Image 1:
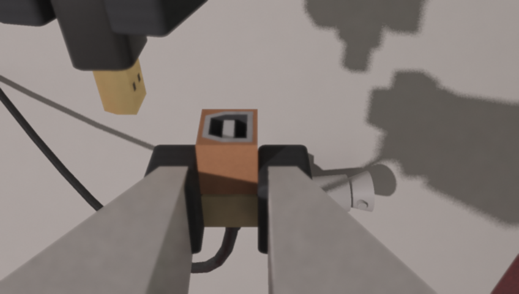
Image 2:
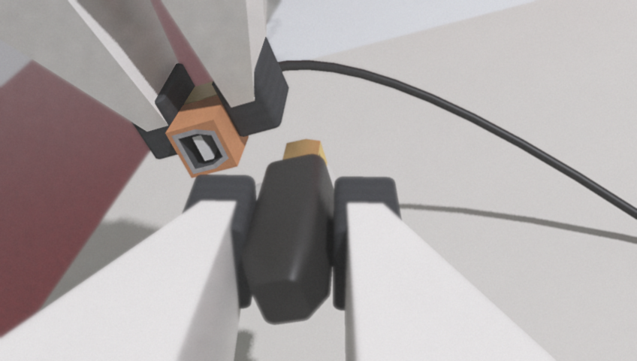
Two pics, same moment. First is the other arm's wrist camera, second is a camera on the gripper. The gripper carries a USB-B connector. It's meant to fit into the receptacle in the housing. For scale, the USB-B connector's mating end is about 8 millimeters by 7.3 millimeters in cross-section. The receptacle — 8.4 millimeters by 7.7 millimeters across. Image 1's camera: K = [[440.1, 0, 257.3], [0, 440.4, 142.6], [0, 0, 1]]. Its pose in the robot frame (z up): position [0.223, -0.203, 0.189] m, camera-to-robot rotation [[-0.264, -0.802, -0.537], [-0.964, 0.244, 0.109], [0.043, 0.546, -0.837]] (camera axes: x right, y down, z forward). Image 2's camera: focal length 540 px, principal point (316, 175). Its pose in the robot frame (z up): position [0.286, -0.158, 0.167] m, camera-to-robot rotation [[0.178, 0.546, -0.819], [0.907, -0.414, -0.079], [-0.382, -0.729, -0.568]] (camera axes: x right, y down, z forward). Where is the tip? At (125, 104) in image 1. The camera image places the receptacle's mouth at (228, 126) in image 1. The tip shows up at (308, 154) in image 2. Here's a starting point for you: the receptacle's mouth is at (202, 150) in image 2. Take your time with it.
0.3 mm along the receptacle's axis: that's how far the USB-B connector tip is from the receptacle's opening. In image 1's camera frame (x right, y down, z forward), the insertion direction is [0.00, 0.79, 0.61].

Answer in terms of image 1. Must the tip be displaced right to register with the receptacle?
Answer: Yes

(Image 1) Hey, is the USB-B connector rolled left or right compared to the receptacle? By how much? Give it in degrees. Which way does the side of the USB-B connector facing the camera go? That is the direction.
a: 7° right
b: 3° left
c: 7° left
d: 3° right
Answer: b

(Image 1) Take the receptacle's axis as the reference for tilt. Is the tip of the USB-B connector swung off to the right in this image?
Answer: Yes.

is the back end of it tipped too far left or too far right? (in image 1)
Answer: left

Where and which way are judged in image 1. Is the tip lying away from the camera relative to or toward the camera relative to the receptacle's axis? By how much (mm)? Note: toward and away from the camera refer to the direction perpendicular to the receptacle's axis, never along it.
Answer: 12.3 mm away
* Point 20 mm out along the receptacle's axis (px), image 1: (223, 32)
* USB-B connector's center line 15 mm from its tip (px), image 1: (108, 40)
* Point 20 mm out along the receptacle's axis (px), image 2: (174, 205)
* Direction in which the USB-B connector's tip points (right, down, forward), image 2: [0.08, -0.54, 0.84]
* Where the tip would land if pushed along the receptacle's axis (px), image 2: (308, 153)
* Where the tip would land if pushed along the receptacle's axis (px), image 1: (125, 105)
